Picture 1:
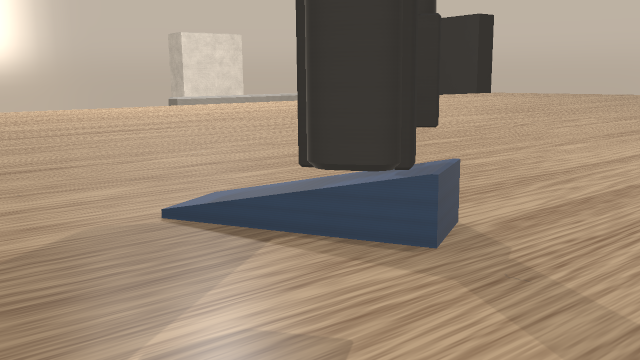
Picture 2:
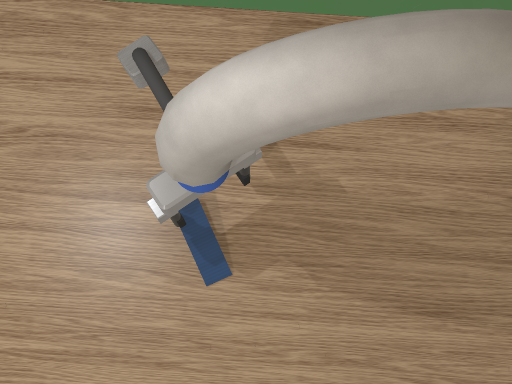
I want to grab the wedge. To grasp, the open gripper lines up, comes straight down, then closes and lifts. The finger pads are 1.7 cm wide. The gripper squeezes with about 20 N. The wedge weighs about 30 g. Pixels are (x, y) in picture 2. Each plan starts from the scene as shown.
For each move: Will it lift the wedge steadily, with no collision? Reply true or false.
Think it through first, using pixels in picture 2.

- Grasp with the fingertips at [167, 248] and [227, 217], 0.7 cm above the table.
Way in: clear.
The fingers overlap it by 0.8 cm from their tips.
Width at the pads: 3.1 cm
Once gripped, the pads press on it head-on.
Weight: about 30 g
Center of mass: [197, 232], 0.0 cm horizontally from the middle of where it's gripped
The pads can hold that.
Answer: true

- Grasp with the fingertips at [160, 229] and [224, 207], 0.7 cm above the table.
Way in: clear.
The fingers overlap it by 1.2 cm from their tips.
Width at the pads: 3.2 cm
Once gripped, the pads press on it head-on.
Weight: about 30 g
Center of mass: [197, 232], 1.7 cm horizontally from the middle of where it's gripped
The pads can hold that.
Answer: true

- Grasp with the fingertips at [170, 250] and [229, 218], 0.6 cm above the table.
Way in: clear.
The fingers overlap it by 0.9 cm from their tips.
Width at the pads: 3.1 cm
Once gripped, the pads press on it head-on.
Weight: about 30 g
Center of mass: [197, 232], 0.3 cm horizontally from the middle of where it's gripped
The pads can hold that.
Answer: true

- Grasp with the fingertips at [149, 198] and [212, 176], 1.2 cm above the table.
Way in: clear.
Between the pads: nothing. They close 0.9 cm to the side of it.
Answer: false

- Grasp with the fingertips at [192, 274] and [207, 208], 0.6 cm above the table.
Way in: a finger hits the wedge at [199, 201].
Answer: false

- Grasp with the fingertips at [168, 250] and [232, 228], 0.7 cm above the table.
Way in: clear.
The fingers overlap it by 0.7 cm from their tips.
Width at the pads: 3.2 cm
Once gripped, the pads press on it head-on.
Weight: about 30 g
Center of mass: [197, 232], 0.8 cm horizontally from the middle of where it's gripped
The pads can hold that.
Answer: true

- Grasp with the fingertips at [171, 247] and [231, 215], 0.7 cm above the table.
Way in: clear.
The fingers overlap it by 0.9 cm from their tips.
Width at the pads: 3.0 cm
Once gripped, the pads press on it head-on.
Weight: about 30 g
Center of mass: [197, 232], 0.1 cm horizontally from the middle of where it's gripped
The pads can hold that.
Answer: true

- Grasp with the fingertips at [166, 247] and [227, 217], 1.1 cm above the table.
Way in: clear.
The fingers overlap it by 0.5 cm from their tips.
Width at the pads: 3.0 cm
Once gripped, the pads press on it head-on.
Weight: about 30 g
Center of mass: [197, 232], 0.0 cm horizontally from the middle of where it's gripped
The pads can hold that.
Answer: true
